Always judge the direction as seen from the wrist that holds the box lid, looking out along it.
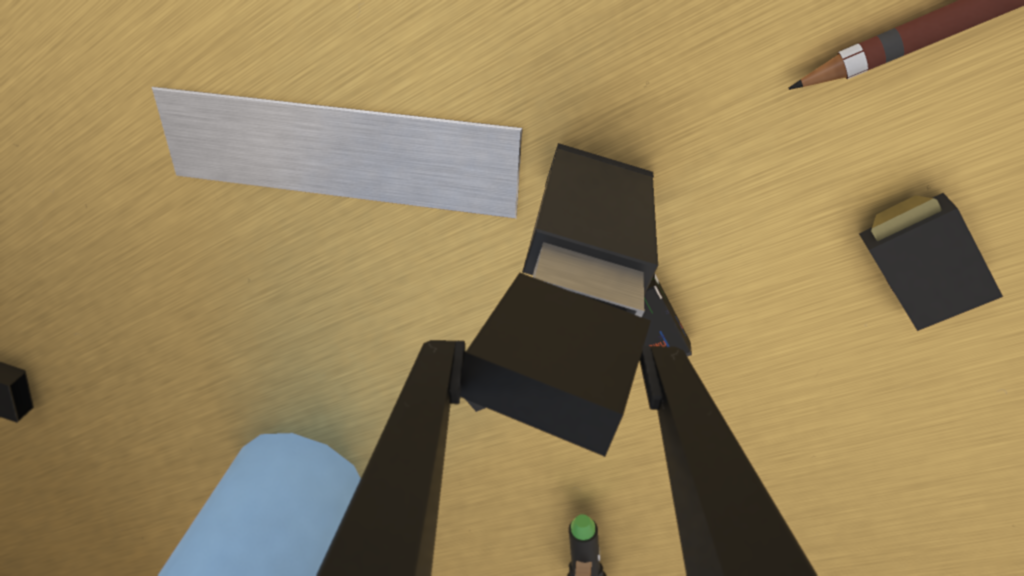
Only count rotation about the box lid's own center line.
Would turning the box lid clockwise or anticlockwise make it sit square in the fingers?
anticlockwise
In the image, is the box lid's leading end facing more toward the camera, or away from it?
away
